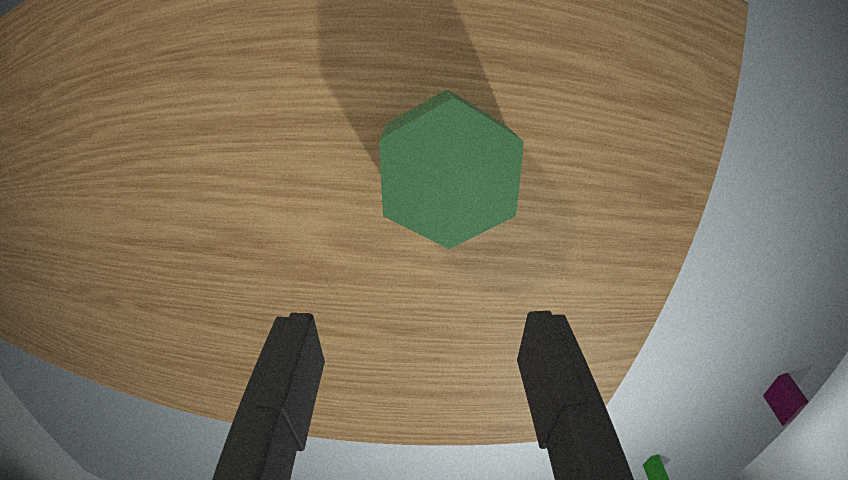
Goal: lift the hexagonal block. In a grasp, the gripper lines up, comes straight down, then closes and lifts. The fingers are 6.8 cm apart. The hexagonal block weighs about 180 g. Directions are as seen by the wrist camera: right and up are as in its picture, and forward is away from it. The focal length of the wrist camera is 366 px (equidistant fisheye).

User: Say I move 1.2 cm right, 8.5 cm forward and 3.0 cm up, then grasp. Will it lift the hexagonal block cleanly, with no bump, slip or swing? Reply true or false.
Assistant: false

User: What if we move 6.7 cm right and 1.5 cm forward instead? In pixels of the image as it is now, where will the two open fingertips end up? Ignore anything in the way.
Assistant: (510, 329) and (658, 316)

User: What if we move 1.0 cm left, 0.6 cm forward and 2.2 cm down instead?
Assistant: (301, 390) and (487, 392)

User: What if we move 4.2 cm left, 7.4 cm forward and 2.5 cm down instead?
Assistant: (286, 344) and (406, 347)

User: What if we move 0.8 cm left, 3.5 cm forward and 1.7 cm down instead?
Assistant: (326, 354) and (481, 354)
